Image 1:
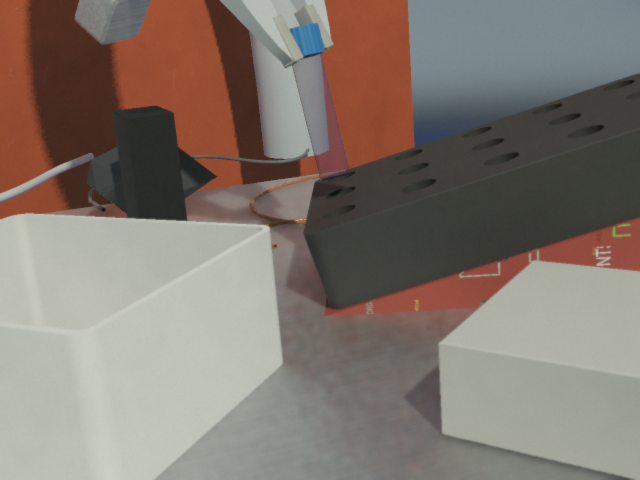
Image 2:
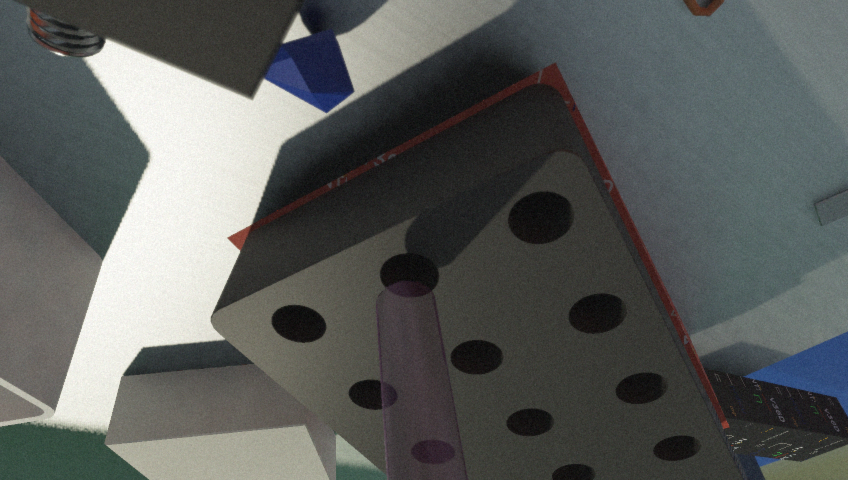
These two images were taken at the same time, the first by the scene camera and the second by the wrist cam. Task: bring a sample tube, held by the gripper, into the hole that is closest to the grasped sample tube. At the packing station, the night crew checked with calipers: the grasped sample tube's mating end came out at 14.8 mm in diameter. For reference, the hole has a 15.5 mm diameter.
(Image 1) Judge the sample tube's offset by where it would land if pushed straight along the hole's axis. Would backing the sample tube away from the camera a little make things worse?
No
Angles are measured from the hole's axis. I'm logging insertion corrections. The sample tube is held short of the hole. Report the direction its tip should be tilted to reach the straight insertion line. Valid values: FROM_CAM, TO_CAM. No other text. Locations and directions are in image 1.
FROM_CAM
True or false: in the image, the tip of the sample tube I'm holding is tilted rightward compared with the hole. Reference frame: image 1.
False
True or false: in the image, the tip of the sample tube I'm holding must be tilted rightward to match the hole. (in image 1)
True
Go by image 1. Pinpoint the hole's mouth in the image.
(340, 192)
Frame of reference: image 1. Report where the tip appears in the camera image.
(335, 176)
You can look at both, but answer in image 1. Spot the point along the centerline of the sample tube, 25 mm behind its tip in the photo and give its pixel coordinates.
(322, 125)
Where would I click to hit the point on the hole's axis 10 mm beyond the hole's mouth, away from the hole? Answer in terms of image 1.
(333, 173)
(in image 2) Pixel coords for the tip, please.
(405, 300)
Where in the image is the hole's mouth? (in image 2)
(409, 276)
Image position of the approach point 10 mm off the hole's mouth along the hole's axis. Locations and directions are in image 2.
(407, 303)
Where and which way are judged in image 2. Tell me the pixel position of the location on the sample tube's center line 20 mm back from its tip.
(413, 364)
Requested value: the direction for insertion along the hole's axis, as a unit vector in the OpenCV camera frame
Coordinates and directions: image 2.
[0.03, -0.62, 0.78]
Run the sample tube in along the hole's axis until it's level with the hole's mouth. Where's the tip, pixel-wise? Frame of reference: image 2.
(407, 277)
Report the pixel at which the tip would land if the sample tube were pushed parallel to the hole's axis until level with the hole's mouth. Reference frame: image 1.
(340, 192)
